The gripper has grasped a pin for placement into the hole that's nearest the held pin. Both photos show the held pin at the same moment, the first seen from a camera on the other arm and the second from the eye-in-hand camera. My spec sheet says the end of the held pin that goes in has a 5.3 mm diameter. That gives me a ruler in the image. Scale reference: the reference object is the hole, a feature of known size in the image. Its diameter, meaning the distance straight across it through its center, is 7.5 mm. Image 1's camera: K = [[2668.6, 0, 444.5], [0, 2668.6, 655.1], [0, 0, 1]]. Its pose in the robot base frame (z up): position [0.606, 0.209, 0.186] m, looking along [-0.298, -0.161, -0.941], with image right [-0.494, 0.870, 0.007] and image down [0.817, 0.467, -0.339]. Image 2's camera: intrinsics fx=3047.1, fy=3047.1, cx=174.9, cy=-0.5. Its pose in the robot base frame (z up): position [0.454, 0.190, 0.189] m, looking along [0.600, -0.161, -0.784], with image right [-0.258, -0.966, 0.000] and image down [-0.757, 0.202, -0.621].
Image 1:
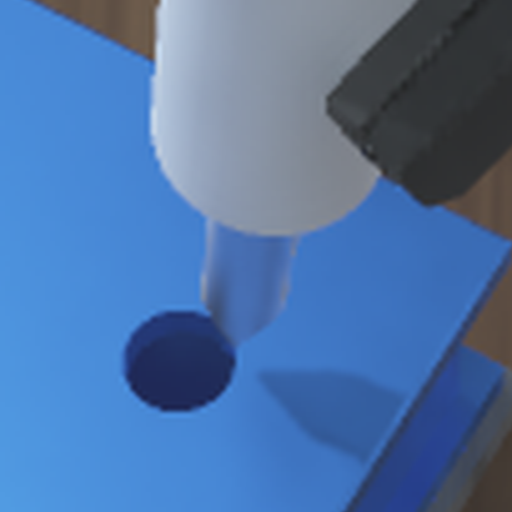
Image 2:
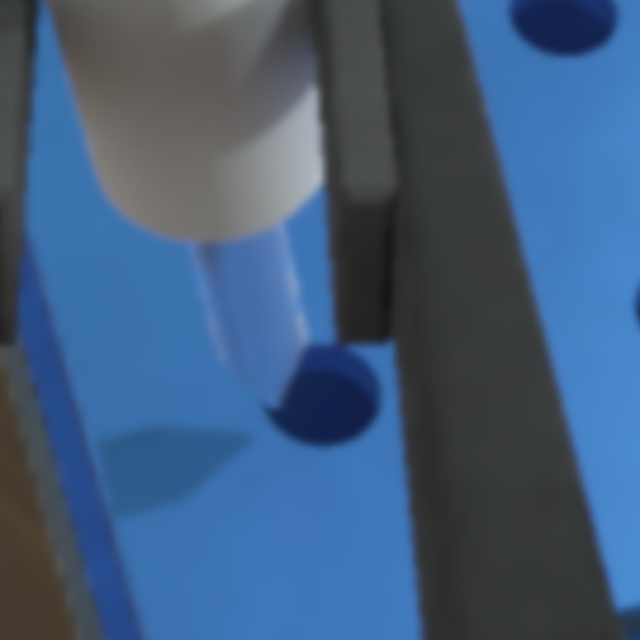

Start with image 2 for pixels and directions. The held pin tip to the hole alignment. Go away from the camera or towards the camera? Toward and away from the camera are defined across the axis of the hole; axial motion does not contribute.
away

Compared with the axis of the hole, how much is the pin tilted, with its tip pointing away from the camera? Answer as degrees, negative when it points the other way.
4

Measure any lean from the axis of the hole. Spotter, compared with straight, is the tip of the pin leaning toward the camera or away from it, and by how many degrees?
Away from the camera, 4°

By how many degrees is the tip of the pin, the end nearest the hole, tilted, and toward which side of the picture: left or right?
8° to the right

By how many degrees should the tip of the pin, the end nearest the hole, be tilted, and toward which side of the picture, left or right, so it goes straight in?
8° to the left

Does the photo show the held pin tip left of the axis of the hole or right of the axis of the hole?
left

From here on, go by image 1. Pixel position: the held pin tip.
(235, 342)

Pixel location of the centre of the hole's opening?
(179, 360)

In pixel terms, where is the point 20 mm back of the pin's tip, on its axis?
(257, 206)

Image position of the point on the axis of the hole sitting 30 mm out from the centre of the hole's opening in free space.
(132, 121)

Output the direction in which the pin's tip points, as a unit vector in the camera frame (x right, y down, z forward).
[-0.14, 0.28, 0.95]

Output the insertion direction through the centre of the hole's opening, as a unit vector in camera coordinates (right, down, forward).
[-0.01, 0.34, 0.94]

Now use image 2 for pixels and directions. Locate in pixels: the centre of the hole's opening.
(321, 394)

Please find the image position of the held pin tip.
(275, 401)

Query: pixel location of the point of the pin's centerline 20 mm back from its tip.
(235, 232)

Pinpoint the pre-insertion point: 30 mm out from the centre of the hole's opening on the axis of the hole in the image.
(342, 106)

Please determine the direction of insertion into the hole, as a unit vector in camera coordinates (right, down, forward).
[0.00, 0.62, 0.78]

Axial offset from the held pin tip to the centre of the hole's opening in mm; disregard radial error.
3 mm

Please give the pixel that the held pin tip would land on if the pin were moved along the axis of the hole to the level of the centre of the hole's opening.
(273, 430)

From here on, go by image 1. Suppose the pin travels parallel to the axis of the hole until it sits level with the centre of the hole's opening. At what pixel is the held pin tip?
(238, 365)

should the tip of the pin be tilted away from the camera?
no

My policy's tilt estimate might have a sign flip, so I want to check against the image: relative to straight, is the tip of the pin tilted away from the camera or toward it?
The tip is tilted away from the camera.
